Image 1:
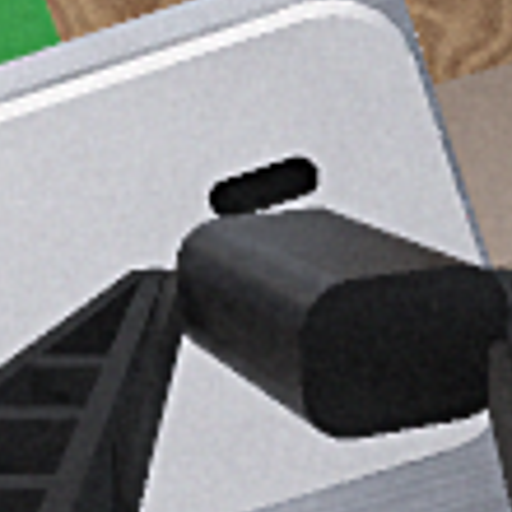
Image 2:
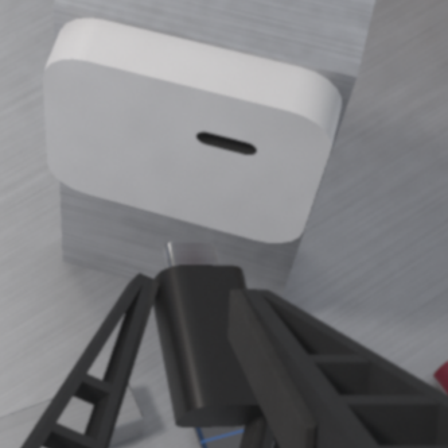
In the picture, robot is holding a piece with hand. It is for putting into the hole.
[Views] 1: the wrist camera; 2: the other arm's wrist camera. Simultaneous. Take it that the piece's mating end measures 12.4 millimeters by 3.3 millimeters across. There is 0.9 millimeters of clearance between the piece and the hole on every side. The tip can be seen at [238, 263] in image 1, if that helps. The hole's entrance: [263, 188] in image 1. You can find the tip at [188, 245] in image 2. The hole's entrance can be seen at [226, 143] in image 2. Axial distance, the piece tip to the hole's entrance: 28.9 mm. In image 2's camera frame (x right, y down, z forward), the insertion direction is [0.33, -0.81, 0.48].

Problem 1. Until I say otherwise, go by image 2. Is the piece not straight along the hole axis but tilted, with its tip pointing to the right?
no

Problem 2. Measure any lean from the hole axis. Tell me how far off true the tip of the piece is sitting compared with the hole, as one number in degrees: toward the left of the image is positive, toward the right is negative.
26°

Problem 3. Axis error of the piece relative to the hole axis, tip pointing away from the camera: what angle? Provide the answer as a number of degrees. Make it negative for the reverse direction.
0

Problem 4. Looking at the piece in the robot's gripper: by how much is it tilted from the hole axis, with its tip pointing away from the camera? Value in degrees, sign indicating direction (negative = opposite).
0

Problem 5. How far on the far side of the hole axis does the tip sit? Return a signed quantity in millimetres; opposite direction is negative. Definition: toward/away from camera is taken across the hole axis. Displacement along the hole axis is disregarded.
-0.6

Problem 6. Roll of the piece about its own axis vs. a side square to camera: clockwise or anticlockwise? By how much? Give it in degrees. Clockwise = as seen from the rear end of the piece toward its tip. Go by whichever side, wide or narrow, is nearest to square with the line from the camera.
28 degrees clockwise

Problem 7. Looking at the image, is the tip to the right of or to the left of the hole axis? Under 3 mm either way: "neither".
neither

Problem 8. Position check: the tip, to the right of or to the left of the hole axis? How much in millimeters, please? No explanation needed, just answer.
1.5 mm left

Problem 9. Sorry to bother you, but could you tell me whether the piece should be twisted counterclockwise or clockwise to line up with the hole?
Counterclockwise

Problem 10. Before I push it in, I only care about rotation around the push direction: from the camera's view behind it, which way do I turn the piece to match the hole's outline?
Counterclockwise
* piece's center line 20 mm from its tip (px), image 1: [315, 302]
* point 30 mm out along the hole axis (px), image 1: [253, 268]
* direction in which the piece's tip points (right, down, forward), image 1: [-0.42, -0.09, 0.90]
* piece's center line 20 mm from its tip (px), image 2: [206, 329]
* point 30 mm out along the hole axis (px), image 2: [193, 252]
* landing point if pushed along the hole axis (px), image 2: [220, 140]
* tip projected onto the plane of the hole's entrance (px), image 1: [251, 186]

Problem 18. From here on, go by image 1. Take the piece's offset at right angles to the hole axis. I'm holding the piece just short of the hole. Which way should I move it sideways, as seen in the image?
Right.

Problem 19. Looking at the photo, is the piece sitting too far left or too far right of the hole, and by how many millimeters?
Too far left, 1.6 mm
